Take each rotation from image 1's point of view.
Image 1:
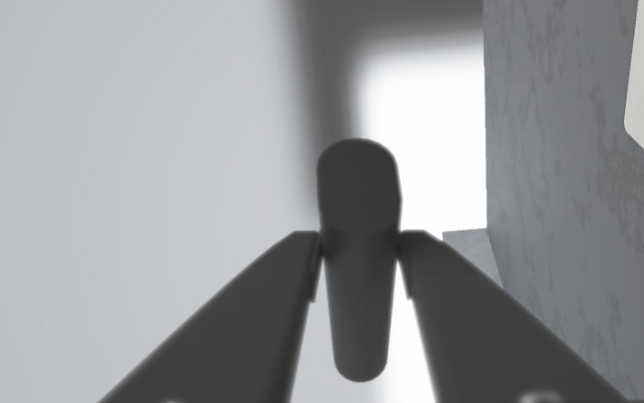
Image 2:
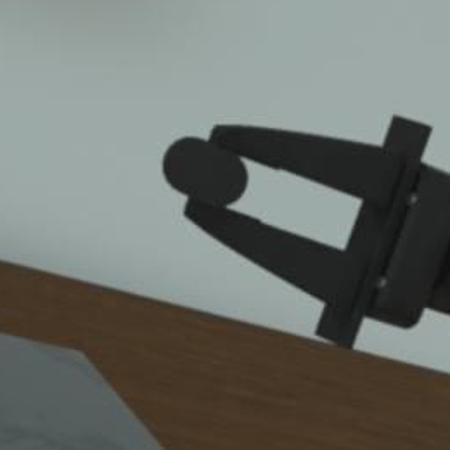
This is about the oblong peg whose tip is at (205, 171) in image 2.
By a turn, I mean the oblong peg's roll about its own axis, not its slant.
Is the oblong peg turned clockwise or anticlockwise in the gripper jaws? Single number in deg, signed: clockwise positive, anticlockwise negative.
-3.5
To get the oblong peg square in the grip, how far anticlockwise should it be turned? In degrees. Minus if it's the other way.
-3.5
